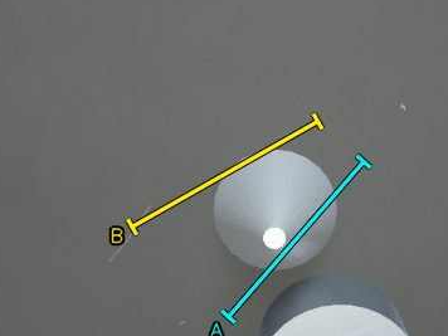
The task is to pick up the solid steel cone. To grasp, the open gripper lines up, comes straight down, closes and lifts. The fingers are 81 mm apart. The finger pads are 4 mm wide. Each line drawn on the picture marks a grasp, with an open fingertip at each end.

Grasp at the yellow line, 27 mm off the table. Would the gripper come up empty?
Yes.
